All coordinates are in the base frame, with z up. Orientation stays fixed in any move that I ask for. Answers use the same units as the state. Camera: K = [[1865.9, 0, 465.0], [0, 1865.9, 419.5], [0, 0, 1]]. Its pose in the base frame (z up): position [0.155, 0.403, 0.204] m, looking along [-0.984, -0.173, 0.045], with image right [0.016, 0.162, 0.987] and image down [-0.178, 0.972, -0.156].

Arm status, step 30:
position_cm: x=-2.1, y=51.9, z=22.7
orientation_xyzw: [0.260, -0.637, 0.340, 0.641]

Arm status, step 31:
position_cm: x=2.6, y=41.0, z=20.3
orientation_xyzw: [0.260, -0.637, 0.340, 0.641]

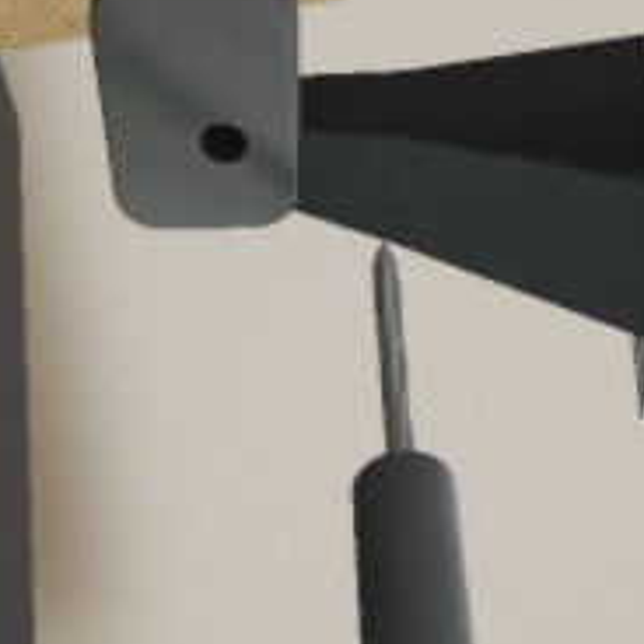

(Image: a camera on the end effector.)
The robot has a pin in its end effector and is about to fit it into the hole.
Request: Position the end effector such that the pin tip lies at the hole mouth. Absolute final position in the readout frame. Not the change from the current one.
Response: x=3.7, y=40.1, z=18.9
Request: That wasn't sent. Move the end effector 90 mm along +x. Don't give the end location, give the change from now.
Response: x=9.0, y=0.0, z=0.0
